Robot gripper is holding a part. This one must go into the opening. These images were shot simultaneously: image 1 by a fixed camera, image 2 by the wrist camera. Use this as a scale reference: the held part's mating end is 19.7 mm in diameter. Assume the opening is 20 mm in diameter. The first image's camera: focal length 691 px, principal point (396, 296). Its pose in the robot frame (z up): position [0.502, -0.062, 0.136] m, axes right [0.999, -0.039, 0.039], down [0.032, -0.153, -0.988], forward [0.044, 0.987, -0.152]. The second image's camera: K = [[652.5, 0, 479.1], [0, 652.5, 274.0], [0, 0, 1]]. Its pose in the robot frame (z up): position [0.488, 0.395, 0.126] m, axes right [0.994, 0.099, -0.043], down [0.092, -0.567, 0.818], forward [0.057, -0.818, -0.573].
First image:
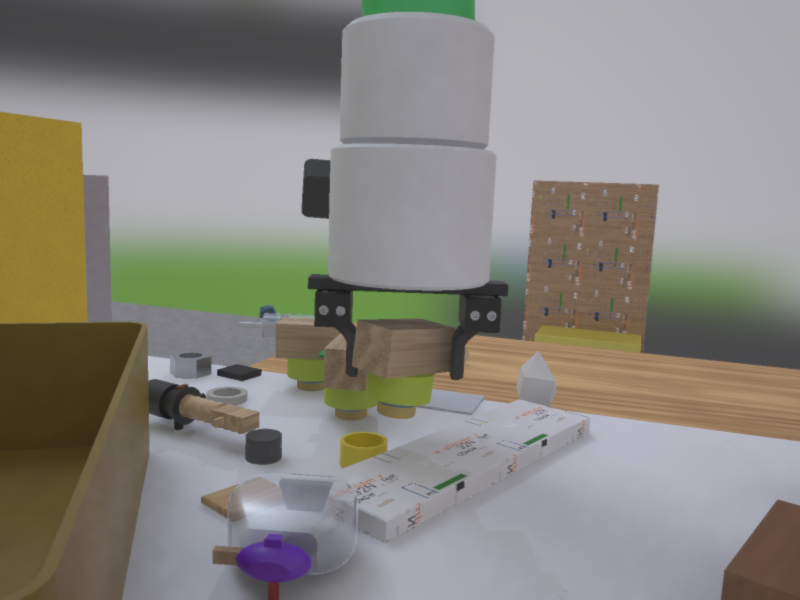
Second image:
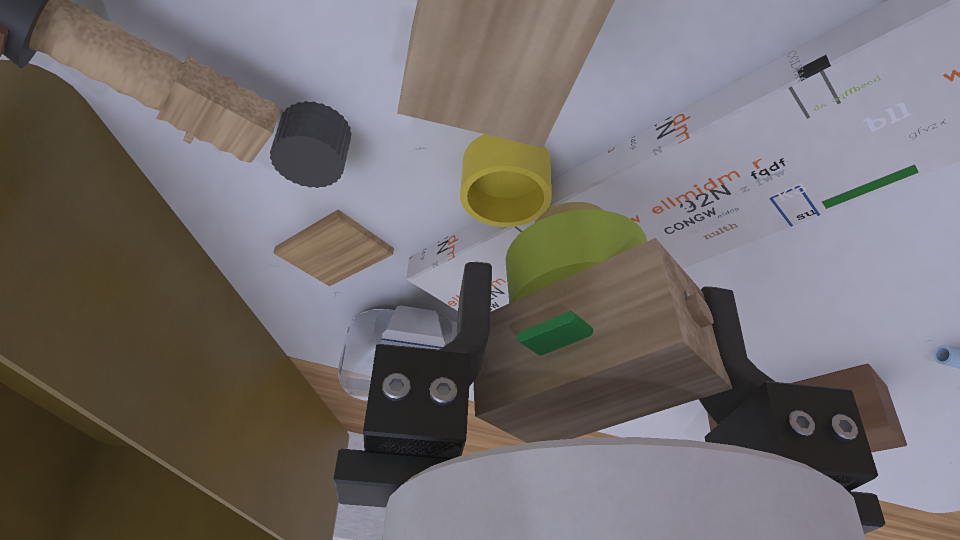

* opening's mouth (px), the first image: (364, 439)
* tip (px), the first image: (395, 413)
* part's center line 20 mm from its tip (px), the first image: (400, 374)
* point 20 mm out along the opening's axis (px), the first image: (365, 401)
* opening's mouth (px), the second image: (505, 198)
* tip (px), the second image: (571, 228)
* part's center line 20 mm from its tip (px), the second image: (582, 295)
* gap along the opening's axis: 12.5 mm
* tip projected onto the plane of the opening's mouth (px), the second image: (569, 189)
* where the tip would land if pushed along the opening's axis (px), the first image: (394, 436)

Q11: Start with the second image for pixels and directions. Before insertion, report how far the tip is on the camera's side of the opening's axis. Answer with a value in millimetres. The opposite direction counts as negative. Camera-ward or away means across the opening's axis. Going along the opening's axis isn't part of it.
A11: +2.6

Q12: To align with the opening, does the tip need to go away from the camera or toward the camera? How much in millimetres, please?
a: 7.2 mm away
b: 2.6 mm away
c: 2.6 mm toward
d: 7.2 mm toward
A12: b

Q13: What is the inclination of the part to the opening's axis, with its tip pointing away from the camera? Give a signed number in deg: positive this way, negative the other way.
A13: +1

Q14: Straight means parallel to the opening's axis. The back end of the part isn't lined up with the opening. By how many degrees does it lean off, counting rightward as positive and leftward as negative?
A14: +5°

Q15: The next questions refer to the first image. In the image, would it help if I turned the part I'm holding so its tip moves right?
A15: Yes

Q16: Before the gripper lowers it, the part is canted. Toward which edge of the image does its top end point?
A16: Right

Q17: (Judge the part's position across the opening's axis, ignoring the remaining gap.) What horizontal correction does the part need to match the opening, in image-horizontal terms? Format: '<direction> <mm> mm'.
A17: left 15.4 mm
